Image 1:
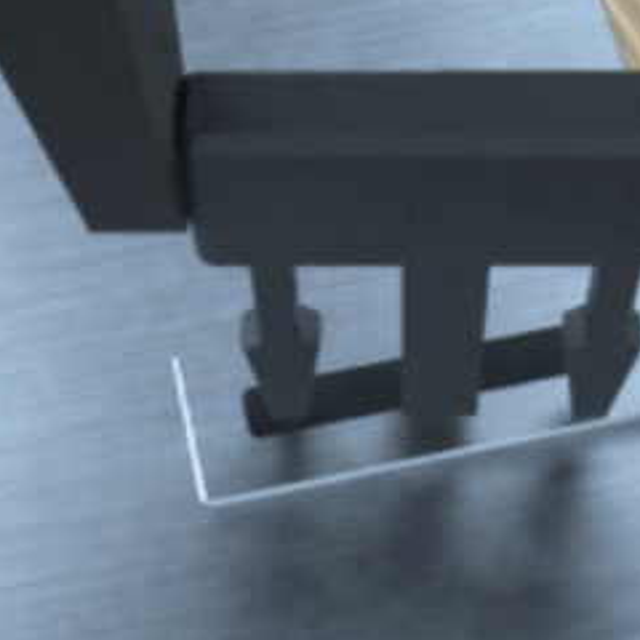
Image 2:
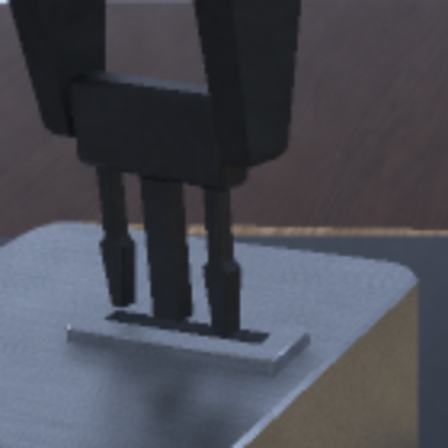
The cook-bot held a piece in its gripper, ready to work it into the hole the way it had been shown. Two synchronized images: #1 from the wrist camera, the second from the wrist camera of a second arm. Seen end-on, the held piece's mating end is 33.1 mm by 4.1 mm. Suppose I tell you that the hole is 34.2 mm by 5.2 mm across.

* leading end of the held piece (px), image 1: (439, 397)
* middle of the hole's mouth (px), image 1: (429, 377)
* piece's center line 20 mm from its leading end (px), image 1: (444, 280)
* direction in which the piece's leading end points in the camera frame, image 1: [0.01, 0.44, 0.90]
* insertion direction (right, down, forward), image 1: [-0.02, 0.41, 0.91]
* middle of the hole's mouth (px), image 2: (185, 326)
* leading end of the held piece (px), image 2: (173, 317)
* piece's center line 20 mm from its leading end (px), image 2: (163, 211)
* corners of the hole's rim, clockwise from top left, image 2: (102, 319), (116, 309), (272, 334), (259, 344)
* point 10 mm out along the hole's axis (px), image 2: (180, 276)
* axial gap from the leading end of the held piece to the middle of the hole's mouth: 3.4 mm
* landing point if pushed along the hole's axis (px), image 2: (175, 334)
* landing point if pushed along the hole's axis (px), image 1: (437, 413)
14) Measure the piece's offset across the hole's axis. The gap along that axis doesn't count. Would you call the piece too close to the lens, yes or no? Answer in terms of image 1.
Yes
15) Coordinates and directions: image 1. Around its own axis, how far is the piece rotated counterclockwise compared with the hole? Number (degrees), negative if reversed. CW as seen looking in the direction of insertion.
-13
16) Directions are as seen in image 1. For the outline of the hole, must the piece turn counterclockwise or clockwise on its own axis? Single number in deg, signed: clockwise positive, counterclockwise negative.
-13
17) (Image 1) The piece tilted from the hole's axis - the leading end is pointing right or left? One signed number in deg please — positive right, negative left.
1
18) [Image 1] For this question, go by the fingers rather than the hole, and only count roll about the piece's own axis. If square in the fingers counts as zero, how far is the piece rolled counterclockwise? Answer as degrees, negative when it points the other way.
0
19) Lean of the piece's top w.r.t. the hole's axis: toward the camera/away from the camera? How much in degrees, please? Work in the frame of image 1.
2° away
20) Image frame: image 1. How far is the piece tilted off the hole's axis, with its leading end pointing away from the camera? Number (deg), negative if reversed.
-2
